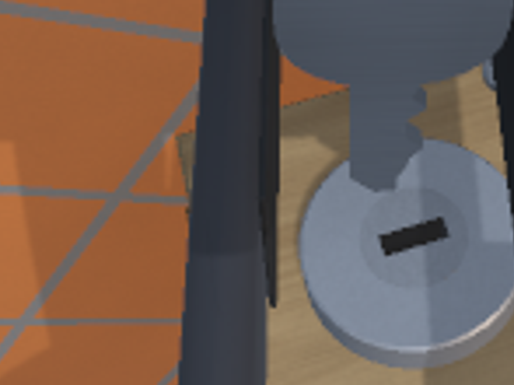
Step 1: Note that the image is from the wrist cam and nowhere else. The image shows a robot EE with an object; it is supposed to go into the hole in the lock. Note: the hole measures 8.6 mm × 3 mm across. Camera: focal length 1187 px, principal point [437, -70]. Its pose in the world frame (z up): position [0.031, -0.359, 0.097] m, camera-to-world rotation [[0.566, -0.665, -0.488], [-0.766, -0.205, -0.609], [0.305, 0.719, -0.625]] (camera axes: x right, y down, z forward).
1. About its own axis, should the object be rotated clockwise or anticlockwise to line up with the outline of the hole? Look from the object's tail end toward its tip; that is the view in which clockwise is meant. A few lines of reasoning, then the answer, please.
Across its tip, its midline runs from [374, 182] to [395, 181]
Matched to the hole, that would run from [374, 184] to [394, 179]
So it's rolled about 14° clockwise
Final answer: Anticlockwise
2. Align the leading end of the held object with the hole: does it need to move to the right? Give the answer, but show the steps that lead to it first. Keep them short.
Tip at [384, 182], hole at [413, 236]
Gap along the axis ≈ 20.2 mm
Pushed straight in, it lands at [392, 262]
Its miss has a component of 23.1 px to the left
Scale that way ≈ 8.0 px/mm
Offset = 23.1 / 8.0 = 2.9 mm
Final answer: Yes
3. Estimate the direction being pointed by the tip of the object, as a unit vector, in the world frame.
[-0.84, -0.55, 0.00]
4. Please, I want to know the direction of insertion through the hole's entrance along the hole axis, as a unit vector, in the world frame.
[-0.79, -0.61, 0.00]
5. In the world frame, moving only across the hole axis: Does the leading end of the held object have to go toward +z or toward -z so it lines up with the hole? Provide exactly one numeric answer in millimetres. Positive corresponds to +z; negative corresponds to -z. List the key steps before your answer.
Move to the right ≈ 2.9 mm, along [0.59, -0.78, 0.21]
Move away from the viewer ≈ 3.2 mm, along [0.13, -0.17, -0.98]
z: 2.9 × 0.21 + 3.2 × -0.98 = -2.5 mm
Final answer: -2.5
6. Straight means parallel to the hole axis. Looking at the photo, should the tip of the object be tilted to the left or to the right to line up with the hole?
To the right.
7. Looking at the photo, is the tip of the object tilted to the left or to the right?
To the left.
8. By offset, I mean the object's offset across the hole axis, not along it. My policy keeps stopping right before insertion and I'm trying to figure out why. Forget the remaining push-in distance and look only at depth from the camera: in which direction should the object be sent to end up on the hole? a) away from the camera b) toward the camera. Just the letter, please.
a
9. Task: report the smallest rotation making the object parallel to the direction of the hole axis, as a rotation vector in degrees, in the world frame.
[0, 0, 4]
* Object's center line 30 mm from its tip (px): [392, 15]
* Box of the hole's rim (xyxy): [377, 216, 449, 257]
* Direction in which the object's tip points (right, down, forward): [-0.06, 0.67, 0.74]
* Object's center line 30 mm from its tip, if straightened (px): [368, 22]
